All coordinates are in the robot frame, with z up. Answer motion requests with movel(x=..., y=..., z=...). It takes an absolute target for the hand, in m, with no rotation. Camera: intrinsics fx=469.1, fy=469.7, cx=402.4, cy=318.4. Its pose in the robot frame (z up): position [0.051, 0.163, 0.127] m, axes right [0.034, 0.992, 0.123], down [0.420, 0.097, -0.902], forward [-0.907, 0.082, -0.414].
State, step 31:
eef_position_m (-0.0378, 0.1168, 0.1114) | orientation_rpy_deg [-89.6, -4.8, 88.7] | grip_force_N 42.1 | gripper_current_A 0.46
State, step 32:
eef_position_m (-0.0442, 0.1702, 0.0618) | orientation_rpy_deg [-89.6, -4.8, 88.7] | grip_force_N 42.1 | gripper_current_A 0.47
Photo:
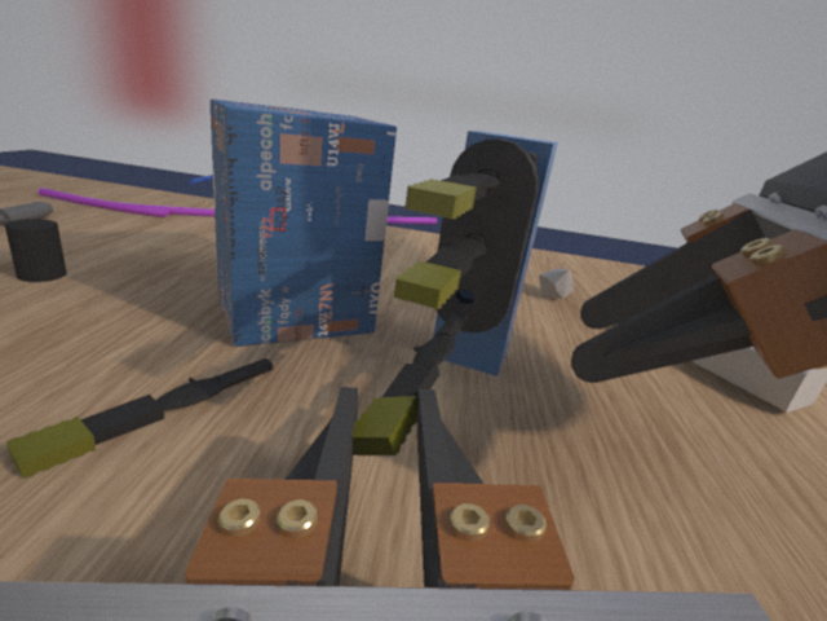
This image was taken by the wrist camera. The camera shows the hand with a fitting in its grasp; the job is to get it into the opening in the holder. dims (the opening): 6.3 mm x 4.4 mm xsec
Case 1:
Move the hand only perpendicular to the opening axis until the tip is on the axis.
movel(x=-0.0443, y=0.1701, z=0.0671)
